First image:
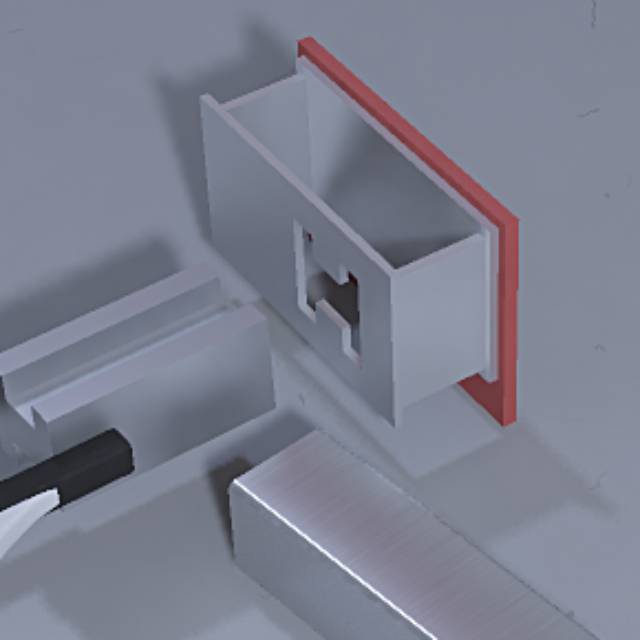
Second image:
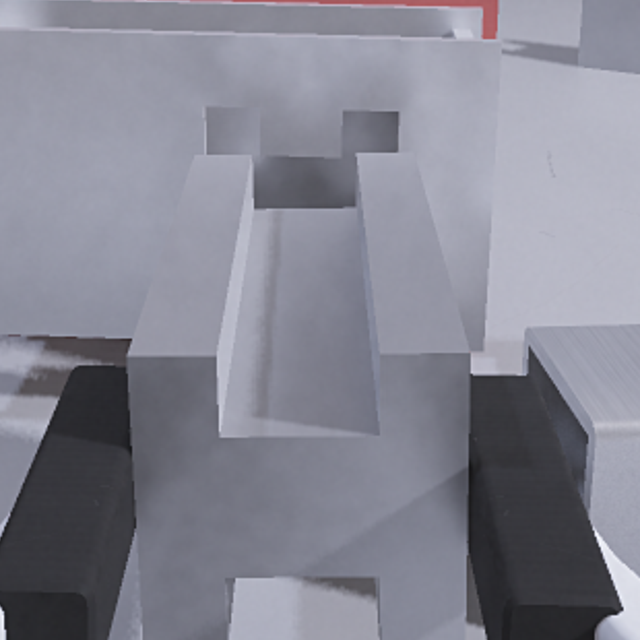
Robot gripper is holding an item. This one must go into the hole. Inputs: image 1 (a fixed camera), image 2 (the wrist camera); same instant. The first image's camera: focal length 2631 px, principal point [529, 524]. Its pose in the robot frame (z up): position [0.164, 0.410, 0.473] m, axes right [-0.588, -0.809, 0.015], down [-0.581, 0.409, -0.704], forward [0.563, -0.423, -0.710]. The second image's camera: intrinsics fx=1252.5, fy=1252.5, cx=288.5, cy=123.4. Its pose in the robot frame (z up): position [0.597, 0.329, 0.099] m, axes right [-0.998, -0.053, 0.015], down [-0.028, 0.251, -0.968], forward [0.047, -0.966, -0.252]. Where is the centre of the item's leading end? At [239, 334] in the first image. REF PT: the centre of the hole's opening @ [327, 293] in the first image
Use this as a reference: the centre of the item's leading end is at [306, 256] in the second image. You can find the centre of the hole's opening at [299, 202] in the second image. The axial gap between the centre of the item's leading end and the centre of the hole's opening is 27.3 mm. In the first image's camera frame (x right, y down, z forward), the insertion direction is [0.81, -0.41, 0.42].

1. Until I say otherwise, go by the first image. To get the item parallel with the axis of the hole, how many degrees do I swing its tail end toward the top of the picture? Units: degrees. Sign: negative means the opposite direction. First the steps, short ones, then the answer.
Tip at [239, 334]
50 mm back along its center line: [65, 417]
If it were straight, that would be at [62, 413]
The difference has a component of 4.6 px toward the bottom of the picture
At about 4.18 px/mm, that's 4.6 / 4.18 = 1.1 mm
Its tail end leans asin(1.1 / 50) = 1° that way, so its tip points toward the top of the picture
So: 1
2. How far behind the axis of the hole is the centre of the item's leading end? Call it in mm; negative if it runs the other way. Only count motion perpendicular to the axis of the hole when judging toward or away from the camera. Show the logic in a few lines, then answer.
The first image: tip at [239, 334], hole at [327, 293]
The second image: tip at [306, 256], hole at [299, 202]
Let g be the gap along the axis, d the offset away from the first image's camera, and s the offset downward in the first image
s ≈ 0.5 mm
In the first image it looks 24.1 mm out along the axis: 0.92 g + 0.39 d = 24.1
In the second image it looks 1.9 mm across the axis (right is positive): -0.62 d + 0.78 s = 1.9
Solving: g = 27.2 mm, d = -2.4 mm
So: -2.4
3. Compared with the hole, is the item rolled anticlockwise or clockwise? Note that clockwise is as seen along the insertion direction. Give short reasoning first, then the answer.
Across its tip, its midline runs from [234, 289] to [244, 378]
Matched to the hole, that would run from [235, 290] to [243, 377]
So it's rolled about 2° anticlockwise
So: Anticlockwise
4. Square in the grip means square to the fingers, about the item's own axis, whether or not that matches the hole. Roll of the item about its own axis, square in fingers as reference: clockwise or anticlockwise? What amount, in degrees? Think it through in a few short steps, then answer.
Across its tip, its midline runs from [234, 289] to [244, 378]
Square in the fingers, that would run from [235, 290] to [243, 377]
So it's rolled about 2° anticlockwise
So: 2 degrees anticlockwise
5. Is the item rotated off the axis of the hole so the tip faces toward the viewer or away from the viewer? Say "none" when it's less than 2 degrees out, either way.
none
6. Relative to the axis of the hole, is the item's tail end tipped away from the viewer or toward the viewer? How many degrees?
1 degree toward
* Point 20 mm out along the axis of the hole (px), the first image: [260, 323]
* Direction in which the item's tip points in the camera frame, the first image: [0.79, -0.43, 0.44]
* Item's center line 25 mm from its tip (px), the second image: [304, 334]
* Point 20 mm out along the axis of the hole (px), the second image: [293, 246]
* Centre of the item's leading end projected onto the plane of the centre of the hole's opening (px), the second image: [313, 194]
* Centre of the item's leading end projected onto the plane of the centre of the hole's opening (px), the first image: [331, 294]
